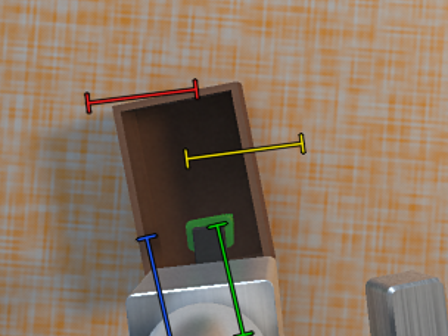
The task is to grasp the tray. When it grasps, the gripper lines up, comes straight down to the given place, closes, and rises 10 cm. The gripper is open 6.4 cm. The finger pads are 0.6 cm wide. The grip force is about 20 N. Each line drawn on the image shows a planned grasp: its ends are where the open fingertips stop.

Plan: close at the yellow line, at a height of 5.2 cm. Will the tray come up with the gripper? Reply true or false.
false
